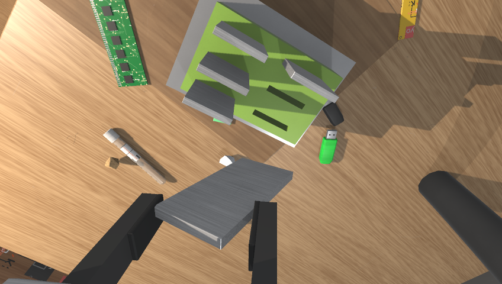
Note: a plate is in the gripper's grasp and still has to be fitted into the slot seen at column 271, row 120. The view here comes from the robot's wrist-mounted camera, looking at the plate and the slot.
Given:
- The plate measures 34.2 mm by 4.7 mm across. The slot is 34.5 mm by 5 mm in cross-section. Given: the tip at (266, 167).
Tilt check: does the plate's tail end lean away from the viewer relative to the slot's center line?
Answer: No

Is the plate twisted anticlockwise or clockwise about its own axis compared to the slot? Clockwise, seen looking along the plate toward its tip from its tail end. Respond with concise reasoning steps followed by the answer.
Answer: Across its tip, its midline runs from (242, 160) to (292, 175)
Matched to the slot, that would run from (245, 149) to (288, 186)
So it's rolled about 28° anticlockwise
Answer: Anticlockwise

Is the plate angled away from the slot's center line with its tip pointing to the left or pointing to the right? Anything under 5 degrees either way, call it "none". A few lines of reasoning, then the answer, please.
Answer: Tip at (266, 167)
50 mm back along its center line: (214, 204)
If it were straight, that would be at (274, 234)
The difference has a component of 54.1 px to the left
At about 2.29 px/mm, that's 54.1 / 2.29 = 23.6 mm
Its tail end leans asin(23.6 / 50) = 28° that way, so its tip points to the right
Answer: Right

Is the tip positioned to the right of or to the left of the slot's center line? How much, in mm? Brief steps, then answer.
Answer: Tip at (266, 167), slot at (271, 120)
Gap along the axis ≈ 69.6 mm
Pushed straight in, it lands at (260, 120)
Its miss has a component of 10.8 px to the left
Scale that way ≈ 1.18 px/mm
Offset = 10.8 / 1.18 = 9.2 mm
Answer: 9.2 mm left

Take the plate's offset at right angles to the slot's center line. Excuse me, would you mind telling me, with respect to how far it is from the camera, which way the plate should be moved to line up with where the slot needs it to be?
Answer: Farther from the camera

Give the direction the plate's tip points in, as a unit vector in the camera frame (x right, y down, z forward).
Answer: [0.50, -0.24, 0.83]

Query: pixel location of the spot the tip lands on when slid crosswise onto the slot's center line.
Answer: (281, 168)
